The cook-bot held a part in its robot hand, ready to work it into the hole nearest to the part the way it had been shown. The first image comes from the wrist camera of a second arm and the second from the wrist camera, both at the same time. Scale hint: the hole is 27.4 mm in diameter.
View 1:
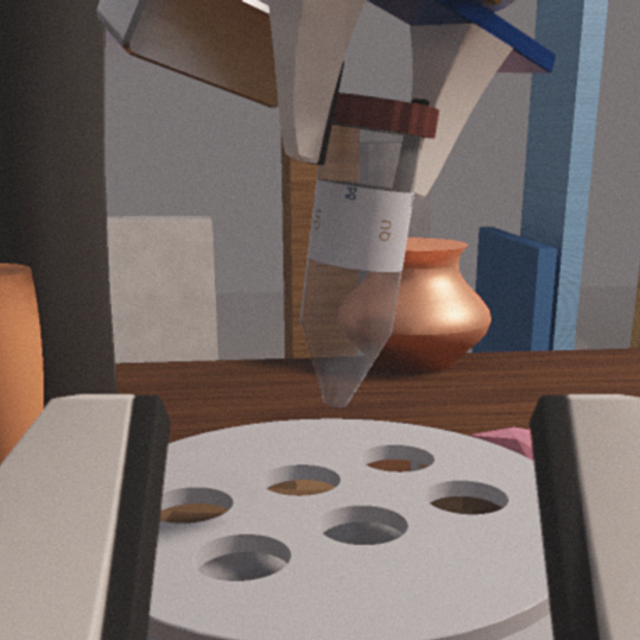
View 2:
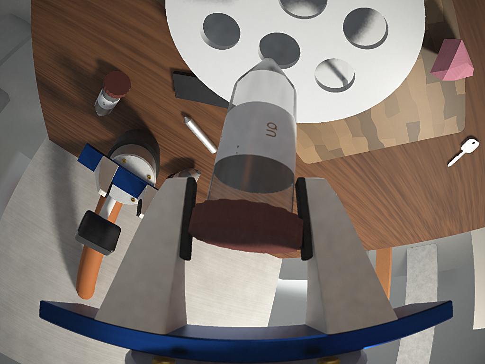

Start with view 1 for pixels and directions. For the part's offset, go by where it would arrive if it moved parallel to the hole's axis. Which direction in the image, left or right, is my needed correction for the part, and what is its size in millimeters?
Right, 9 mm
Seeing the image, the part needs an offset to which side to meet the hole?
The right
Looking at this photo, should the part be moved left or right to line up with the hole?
It should be moved right.
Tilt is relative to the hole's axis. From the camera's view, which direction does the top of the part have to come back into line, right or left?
Left
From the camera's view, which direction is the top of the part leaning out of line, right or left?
Right
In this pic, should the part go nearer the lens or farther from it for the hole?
Nearer
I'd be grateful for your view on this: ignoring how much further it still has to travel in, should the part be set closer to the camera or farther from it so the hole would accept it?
closer
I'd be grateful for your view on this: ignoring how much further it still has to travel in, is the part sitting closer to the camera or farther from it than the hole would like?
farther
